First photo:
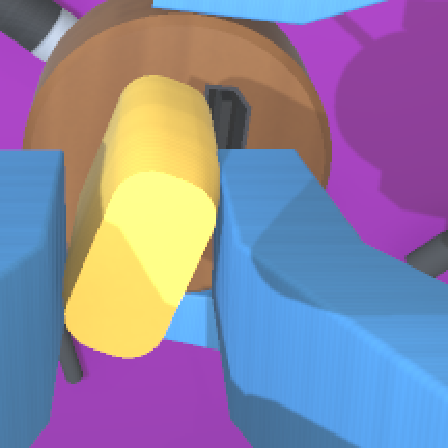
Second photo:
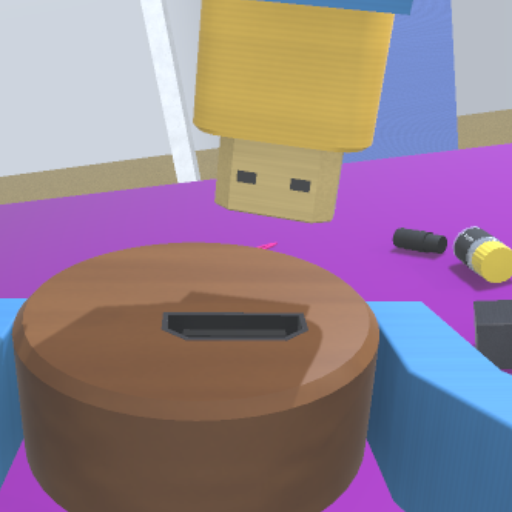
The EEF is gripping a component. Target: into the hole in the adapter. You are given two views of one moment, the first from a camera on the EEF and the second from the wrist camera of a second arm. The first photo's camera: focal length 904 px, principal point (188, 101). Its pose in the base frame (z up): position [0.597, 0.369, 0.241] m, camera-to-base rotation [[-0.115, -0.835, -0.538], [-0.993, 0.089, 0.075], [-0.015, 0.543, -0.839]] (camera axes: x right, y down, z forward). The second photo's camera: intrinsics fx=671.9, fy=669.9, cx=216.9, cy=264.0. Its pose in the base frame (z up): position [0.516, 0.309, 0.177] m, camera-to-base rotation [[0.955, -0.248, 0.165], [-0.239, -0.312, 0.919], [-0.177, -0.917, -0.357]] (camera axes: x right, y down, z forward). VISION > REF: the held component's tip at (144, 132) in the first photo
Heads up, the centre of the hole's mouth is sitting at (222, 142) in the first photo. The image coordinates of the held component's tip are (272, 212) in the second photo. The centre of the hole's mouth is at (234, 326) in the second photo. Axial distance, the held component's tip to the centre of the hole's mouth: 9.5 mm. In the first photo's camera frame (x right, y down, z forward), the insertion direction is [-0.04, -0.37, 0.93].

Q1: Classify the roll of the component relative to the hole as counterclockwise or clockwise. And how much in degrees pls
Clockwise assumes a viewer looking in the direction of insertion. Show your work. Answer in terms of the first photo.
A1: Across its tip, its midline runs from (126, 125) to (161, 139)
Matched to the hole, that would run from (125, 130) to (163, 134)
So it's rolled about 17° clockwise
So: clockwise, 17°

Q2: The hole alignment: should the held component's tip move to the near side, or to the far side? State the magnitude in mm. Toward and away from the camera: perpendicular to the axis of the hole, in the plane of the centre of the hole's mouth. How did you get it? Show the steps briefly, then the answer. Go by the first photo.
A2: The first photo: tip at (144, 132), hole at (222, 142)
The second photo: tip at (272, 212), hole at (234, 326)
Let g be the gap along the axis, d the offset away from the first photo's camera, and s the offset to the right in the first photo
s ≈ -9.6 mm
In the first photo it looks -2.8 mm out along the axis: 0.42 g + 0.9 d + 0.09 s = -2.8
In the second photo it looks 13.6 mm out along the axis: 0.88 g - 0.12 d - 0.46 s = 13.6
Solving: g = 9.5 mm, d = -6.6 mm
So: far side, 6.6 mm

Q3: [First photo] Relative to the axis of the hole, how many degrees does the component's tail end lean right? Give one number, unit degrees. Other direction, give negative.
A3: 0

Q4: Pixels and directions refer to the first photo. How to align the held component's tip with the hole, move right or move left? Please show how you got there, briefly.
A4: Tip at (144, 132), hole at (222, 142)
Gap along the axis ≈ 9.5 mm
Pushed straight in, it lands at (144, 102)
Its miss has a component of 73.9 px left
Scale that way ≈ 7.68 px/mm
Offset = 73.9 / 7.68 = 9.6 mm
So: right

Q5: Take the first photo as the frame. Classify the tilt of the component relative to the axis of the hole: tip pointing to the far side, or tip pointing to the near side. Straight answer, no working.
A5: far side

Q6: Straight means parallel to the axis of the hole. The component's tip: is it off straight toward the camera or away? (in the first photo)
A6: Away, by 4°.
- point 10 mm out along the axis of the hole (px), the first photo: (229, 176)
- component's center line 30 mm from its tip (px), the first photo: (139, 250)
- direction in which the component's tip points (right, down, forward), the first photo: [-0.03, -0.31, 0.95]
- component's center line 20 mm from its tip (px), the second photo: (294, 33)
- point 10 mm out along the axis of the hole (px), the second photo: (237, 240)
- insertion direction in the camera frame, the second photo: [-0.02, 0.92, 0.39]
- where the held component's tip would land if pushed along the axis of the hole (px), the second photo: (268, 284)

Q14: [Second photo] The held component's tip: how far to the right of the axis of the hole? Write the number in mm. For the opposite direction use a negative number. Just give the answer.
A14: 3.7

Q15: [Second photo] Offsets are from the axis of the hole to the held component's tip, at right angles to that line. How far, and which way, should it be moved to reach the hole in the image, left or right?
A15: 3.7 mm left
